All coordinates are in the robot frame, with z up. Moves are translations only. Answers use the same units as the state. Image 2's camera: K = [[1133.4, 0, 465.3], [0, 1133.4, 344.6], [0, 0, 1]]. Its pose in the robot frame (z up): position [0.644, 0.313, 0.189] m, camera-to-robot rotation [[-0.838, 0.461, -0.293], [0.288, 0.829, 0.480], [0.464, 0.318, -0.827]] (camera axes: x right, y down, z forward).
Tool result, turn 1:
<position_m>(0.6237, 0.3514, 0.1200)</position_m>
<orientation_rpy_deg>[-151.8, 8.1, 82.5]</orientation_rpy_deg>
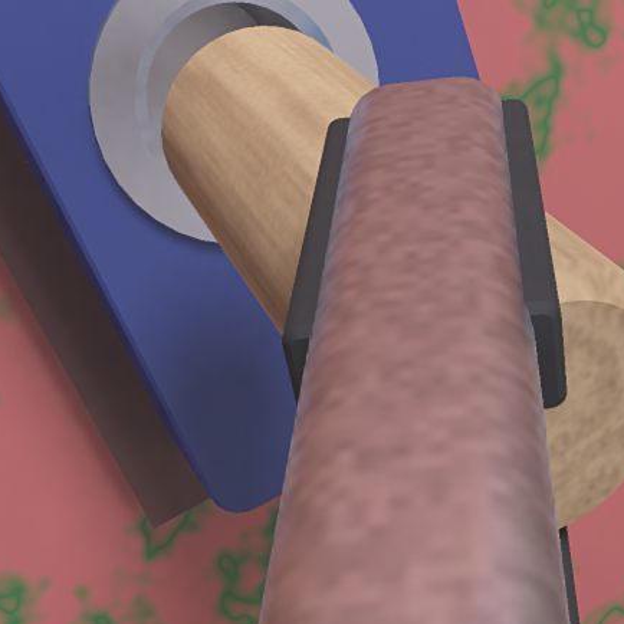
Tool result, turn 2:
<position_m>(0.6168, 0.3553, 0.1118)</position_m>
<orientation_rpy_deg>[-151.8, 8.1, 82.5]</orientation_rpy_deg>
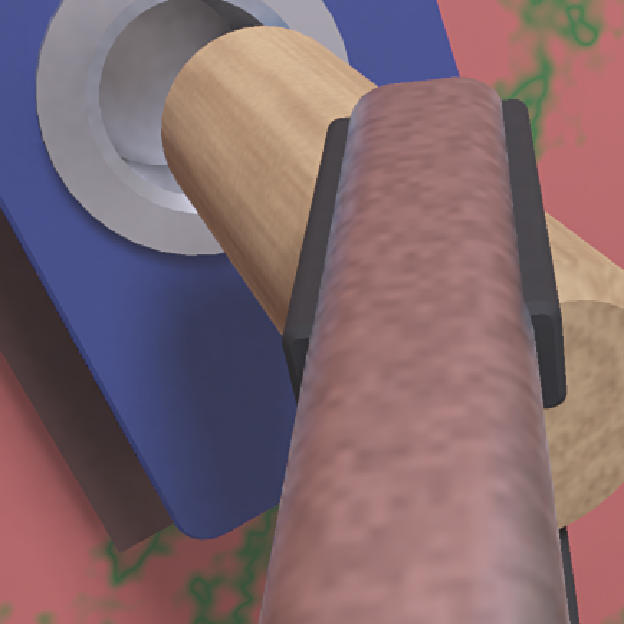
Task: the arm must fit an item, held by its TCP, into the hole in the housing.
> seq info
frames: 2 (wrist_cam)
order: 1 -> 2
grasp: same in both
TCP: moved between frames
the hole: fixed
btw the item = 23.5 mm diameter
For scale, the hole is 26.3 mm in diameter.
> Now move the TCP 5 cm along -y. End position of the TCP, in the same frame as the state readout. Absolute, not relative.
(0.6168, 0.3053, 0.1118)

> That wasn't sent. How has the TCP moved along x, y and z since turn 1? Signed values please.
(-0.0069, 0.0039, -0.0082)

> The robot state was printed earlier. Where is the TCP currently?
(0.6168, 0.3553, 0.1118)

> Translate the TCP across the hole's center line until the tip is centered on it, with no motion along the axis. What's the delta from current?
(0.0008, -0.0001, 0.0000)
